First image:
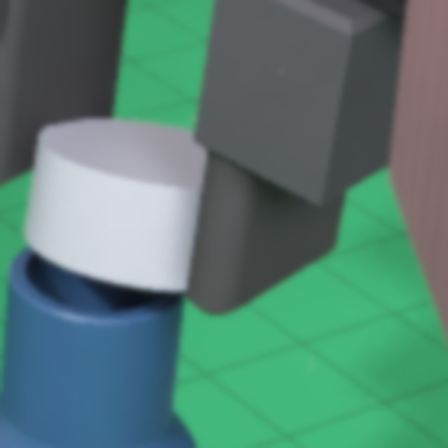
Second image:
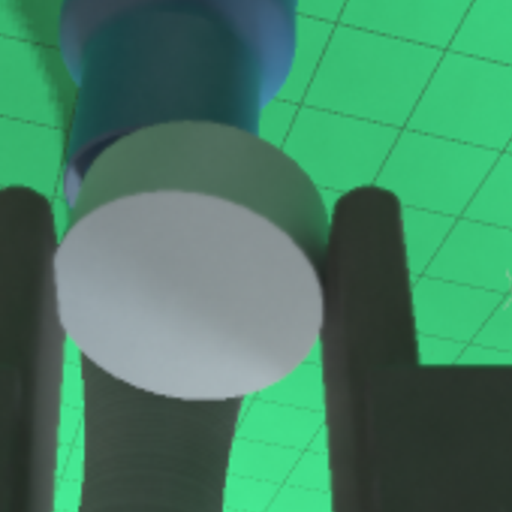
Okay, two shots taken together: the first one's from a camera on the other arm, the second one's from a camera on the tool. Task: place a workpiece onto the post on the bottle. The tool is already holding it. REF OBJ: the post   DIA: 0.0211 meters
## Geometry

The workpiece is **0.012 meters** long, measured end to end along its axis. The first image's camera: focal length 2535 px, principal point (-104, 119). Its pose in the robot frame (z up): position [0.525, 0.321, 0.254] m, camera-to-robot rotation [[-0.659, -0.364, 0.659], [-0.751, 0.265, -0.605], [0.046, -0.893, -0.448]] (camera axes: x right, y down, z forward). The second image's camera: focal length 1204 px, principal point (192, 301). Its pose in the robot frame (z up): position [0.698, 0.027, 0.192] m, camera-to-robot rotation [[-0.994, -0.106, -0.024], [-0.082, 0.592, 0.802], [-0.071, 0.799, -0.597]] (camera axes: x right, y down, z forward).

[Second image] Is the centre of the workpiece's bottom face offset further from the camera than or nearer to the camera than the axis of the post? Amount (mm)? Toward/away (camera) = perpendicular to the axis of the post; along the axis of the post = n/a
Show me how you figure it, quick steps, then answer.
The second image: leading end at (202, 228), post at (158, 197)
The first image: leading end at (139, 252), post at (97, 274)
Let g be the gap along the axis, d the offset away from the second image's camera, and s the offset to the right in the second image
s ≈ 5.0 mm
In the second image it looks 2.7 mm out along the axis: 0.75 g + 0.66 d - 0.02 s = 2.7
In the first image it looks 3.0 mm out along the axis: 0.87 g - 0.37 d - 0.33 s = 3.0
Solving: g = 4.8 mm, d = -1.2 mm
=> 1.2 mm nearer

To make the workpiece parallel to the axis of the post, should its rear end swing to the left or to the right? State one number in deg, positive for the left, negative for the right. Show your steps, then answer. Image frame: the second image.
Leading end at (202, 228)
10 mm back along its center line: (188, 289)
If it were straight, that would be at (195, 303)
The difference has a component of 9.0 px to the left
At about 9.95 px/mm, that's 9.0 / 9.95 = 0.9 mm
Its rear end leans asin(0.9 / 10) = 5° that way, so its leading end points to the right
=> -5

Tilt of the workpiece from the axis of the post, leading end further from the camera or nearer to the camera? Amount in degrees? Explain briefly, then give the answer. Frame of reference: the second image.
If it were straight, the workpiece would be seen about 50° from end-on
It's seen about 39° from end-on
Its rear end leans 50 - 39 = 11° nearer to the camera, so its leading end points further from the camera
=> 11 degrees further

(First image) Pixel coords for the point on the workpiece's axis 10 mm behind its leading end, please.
(153, 170)

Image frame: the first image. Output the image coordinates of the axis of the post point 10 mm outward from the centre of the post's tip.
(104, 199)

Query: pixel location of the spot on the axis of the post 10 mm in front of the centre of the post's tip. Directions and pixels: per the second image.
(150, 268)

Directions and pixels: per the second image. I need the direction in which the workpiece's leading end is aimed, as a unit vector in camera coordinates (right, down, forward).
[0.14, -0.65, 0.74]

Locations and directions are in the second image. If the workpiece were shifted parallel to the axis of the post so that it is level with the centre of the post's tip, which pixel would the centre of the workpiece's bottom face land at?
(204, 194)

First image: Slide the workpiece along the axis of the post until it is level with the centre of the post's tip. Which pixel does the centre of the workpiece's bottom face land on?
(135, 288)

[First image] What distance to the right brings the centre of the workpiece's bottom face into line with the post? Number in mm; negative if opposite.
-4.6

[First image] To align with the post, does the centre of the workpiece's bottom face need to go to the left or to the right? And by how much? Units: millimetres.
4.6 mm left

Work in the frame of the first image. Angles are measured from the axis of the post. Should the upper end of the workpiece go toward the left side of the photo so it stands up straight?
Yes

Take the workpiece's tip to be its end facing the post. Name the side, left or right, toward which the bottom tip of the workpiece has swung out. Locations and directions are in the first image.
left
